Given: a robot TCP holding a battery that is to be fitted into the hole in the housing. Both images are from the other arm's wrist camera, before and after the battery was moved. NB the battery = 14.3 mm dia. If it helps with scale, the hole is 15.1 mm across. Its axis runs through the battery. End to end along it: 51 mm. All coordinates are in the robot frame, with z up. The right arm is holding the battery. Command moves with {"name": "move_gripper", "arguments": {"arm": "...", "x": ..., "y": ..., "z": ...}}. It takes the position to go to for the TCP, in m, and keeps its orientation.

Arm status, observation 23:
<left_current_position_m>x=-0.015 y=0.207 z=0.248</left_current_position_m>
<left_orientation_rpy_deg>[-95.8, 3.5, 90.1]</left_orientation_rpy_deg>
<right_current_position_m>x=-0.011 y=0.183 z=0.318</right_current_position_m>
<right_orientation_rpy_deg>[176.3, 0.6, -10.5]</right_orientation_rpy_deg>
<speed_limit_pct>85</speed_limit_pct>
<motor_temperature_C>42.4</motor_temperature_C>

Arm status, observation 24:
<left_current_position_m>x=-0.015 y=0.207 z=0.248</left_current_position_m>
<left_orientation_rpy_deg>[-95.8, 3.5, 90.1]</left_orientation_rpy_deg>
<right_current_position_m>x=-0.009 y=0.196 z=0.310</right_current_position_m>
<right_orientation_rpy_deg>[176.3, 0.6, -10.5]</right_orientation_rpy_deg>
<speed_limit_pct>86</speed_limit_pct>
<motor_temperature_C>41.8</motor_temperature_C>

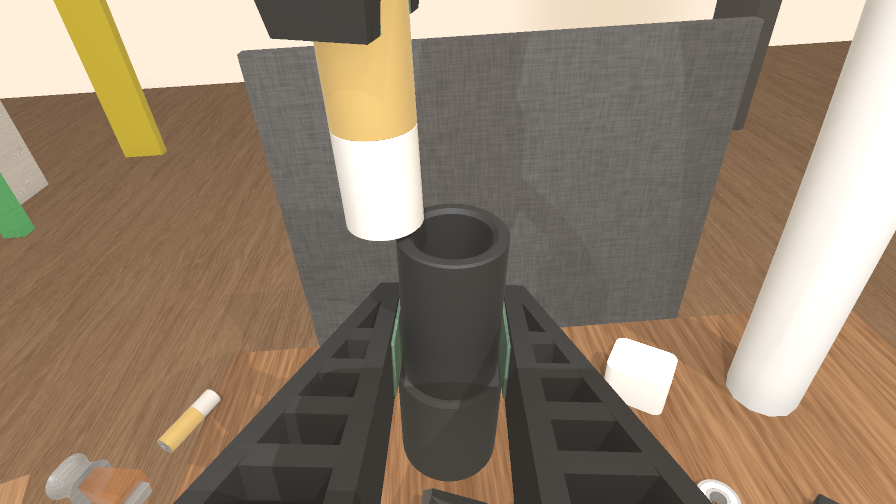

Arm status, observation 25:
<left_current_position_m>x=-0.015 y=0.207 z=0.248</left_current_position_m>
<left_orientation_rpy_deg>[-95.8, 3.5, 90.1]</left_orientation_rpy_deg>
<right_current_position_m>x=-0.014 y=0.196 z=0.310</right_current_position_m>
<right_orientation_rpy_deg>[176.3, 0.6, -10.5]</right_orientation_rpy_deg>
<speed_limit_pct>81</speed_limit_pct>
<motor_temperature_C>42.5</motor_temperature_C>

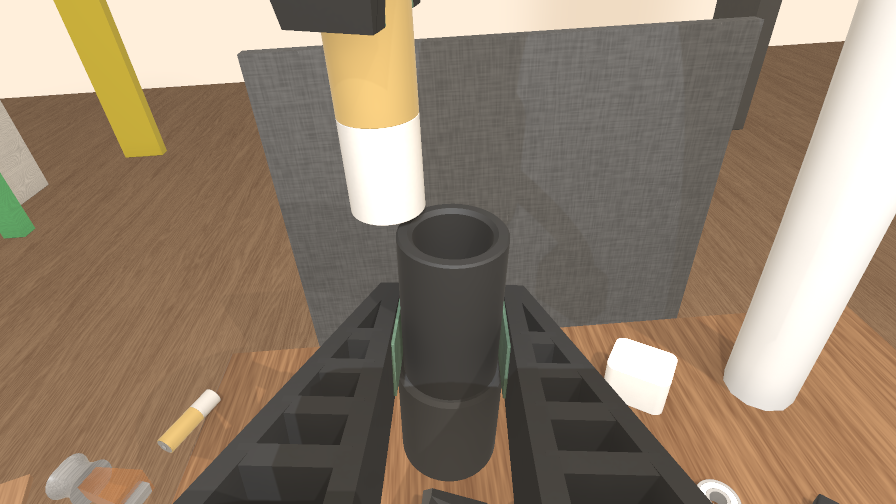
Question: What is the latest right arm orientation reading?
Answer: [176.3, 0.6, -10.5]

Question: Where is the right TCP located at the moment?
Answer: x=-0.014 y=0.196 z=0.310

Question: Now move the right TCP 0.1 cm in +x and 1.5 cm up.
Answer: {"name": "move_gripper", "arguments": {"arm": "right", "x": -0.013, "y": 0.196, "z": 0.325}}
